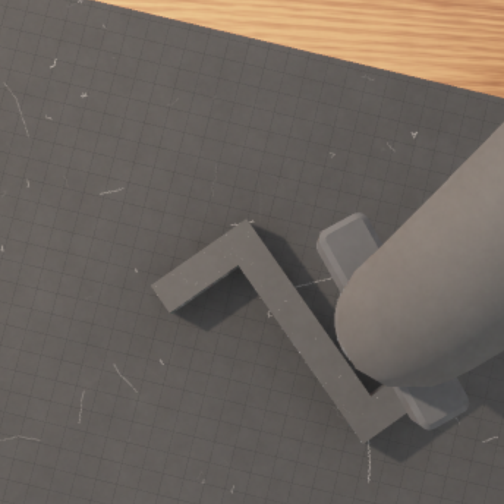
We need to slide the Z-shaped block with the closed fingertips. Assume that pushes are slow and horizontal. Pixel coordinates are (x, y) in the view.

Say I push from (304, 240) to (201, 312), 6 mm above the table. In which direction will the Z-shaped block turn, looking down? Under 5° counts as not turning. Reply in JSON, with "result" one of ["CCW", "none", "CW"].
{"result": "CCW"}
